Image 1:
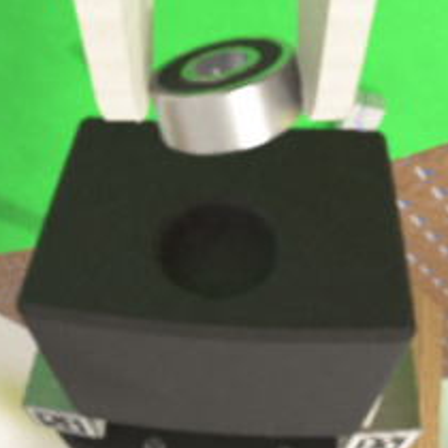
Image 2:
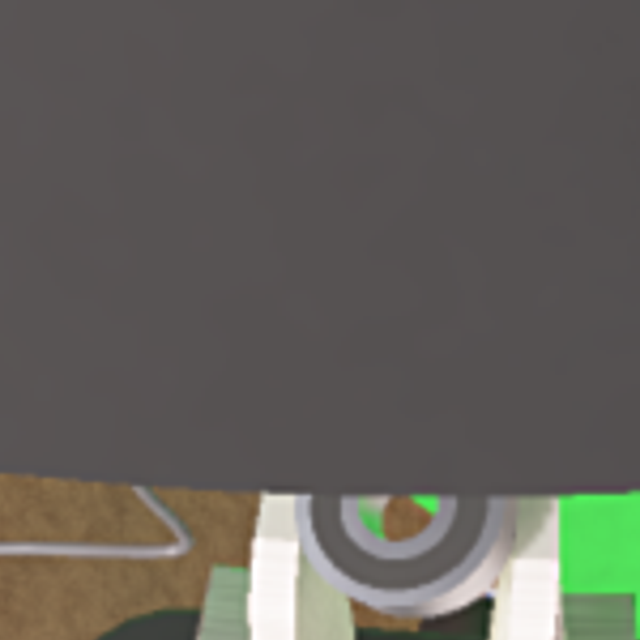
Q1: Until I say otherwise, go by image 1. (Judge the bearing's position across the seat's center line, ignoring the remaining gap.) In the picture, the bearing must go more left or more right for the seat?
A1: More left
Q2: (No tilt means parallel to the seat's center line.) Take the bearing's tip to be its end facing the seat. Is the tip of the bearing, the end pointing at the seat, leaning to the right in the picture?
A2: Yes
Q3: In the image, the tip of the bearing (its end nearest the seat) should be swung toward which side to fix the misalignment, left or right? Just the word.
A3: left
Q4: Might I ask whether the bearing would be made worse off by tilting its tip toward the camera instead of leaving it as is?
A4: Yes
